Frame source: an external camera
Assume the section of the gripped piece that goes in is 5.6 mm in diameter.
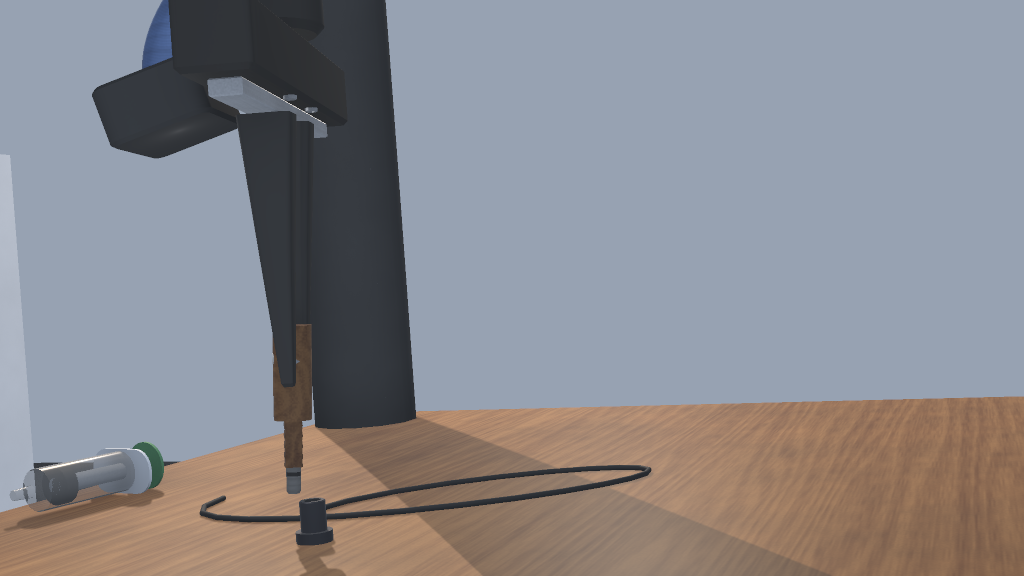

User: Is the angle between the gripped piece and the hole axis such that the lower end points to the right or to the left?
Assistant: left
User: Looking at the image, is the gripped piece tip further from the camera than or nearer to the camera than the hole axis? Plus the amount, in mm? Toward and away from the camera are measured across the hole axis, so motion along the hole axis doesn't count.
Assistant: further, 13 mm
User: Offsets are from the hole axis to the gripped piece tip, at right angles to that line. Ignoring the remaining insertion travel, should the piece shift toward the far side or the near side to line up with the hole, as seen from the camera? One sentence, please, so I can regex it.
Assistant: It should shift toward the near side.
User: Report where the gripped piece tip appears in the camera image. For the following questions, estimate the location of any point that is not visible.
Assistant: (293, 493)
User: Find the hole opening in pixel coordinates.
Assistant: (312, 499)
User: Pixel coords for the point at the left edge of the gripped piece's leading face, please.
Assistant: (287, 493)
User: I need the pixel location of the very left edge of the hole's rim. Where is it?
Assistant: (303, 500)
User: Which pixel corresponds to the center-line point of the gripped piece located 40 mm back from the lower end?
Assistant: (292, 388)
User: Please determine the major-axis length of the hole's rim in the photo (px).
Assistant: 17 px
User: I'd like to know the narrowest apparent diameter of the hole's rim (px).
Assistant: 3 px
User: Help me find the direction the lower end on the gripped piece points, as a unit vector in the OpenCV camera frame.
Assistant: [0.01, 1.00, 0.00]
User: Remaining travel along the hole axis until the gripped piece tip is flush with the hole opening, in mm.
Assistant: 1 mm
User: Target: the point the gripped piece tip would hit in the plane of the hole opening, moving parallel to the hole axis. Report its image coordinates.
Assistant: (294, 495)
